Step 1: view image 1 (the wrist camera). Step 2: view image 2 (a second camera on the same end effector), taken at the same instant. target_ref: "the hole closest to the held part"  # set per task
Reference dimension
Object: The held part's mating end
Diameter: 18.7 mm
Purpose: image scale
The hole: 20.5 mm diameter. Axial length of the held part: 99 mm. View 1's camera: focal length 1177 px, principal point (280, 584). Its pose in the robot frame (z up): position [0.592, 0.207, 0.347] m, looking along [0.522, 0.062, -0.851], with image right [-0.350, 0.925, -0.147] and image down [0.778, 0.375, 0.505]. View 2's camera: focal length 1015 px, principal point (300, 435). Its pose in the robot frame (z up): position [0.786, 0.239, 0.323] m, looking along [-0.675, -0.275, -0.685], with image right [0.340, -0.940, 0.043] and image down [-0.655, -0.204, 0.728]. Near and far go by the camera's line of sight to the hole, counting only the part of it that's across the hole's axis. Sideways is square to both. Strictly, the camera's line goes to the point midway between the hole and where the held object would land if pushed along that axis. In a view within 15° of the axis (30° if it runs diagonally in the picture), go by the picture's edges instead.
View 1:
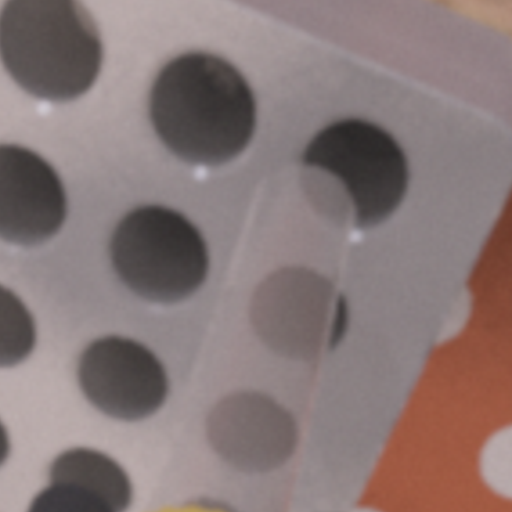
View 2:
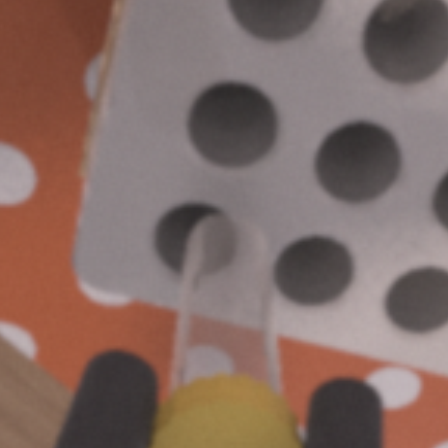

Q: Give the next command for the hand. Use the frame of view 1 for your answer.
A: Tilt the held part's back end 5 degrees left and 9 degrees toward the camera, pivoting on its tip. Shift the held part 5.5 mm right and 5.6 mm toward the camera. Then slide it straight in.
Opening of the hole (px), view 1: (352, 179)
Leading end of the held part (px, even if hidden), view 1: (304, 209)
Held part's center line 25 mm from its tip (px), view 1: (282, 288)
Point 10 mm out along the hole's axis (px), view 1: (344, 197)
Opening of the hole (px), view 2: (196, 244)
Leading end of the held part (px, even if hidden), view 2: (227, 250)
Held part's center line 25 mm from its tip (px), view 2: (226, 289)
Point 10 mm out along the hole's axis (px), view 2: (196, 265)
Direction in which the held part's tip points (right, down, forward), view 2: [-0.06, -0.49, 0.87]
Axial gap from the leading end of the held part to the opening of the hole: 9.2 mm
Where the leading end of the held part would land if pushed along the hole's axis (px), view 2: (226, 231)
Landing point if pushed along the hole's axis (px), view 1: (313, 192)
